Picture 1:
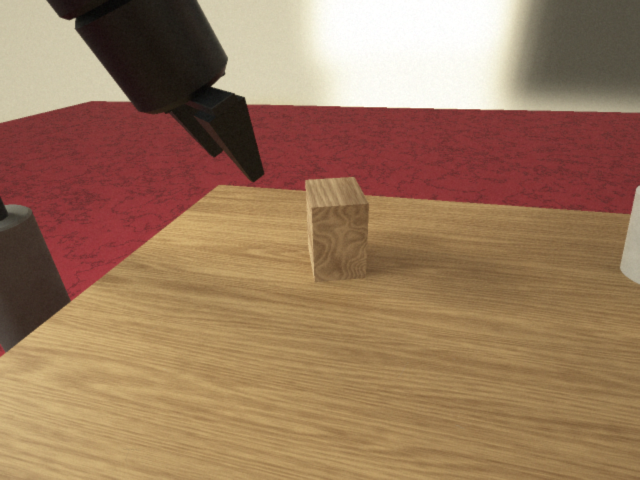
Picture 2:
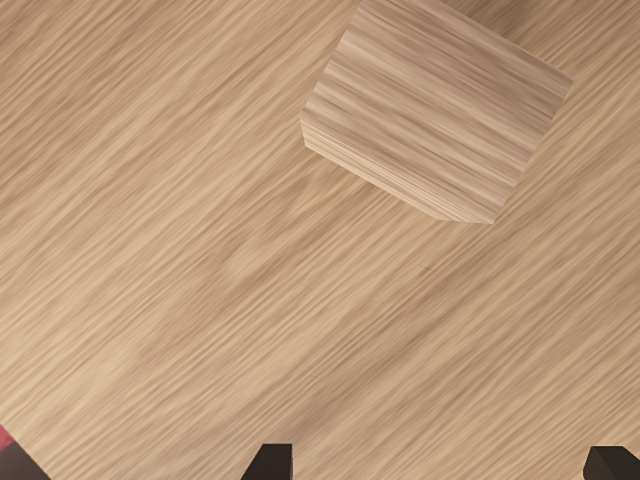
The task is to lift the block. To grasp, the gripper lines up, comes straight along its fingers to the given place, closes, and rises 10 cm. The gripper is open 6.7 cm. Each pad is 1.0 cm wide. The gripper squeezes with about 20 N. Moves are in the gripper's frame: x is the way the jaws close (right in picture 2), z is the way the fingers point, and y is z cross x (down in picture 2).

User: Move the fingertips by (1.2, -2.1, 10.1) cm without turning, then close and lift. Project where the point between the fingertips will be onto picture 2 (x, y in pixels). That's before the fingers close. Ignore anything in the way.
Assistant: (427, 194)

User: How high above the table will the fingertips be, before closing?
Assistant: 3.5 cm

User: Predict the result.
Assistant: A finger catches its edge, and pushes it aside.

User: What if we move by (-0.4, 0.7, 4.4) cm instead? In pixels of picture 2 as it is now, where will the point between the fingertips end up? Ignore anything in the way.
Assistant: (396, 353)

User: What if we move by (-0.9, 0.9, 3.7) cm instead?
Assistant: (380, 375)
